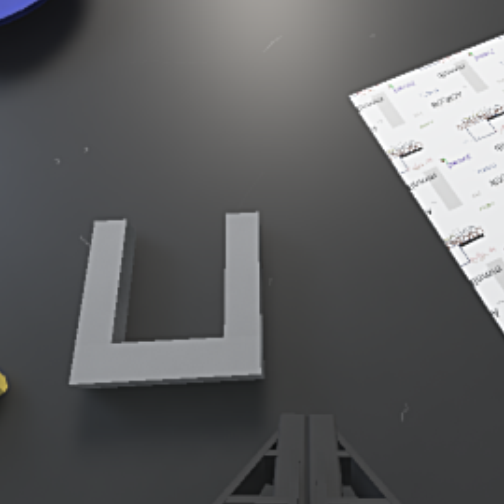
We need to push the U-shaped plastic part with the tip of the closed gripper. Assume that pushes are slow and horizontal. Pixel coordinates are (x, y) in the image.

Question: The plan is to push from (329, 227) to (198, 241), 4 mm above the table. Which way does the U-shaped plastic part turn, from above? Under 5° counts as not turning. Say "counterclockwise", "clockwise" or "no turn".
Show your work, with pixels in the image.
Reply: In the image, it goes mostly left.
The center of mass is at (174, 312).
The push's line passes above the center of mass.
Pushing left, above the center of mass, turns it counterclockwise.
Answer: counterclockwise
